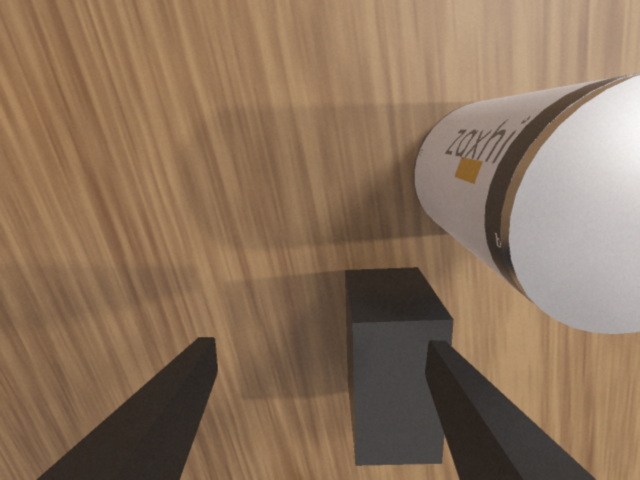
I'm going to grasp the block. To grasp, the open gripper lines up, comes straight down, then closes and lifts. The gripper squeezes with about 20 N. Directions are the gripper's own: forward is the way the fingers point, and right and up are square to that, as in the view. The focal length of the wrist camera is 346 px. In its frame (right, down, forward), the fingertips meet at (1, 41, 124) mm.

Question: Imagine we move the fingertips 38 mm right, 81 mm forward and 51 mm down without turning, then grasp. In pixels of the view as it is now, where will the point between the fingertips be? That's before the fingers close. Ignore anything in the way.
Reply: (382, 345)

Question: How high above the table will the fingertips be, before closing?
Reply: 17 mm

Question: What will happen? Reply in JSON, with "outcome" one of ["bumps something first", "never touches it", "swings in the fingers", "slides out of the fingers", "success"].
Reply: {"outcome": "success"}
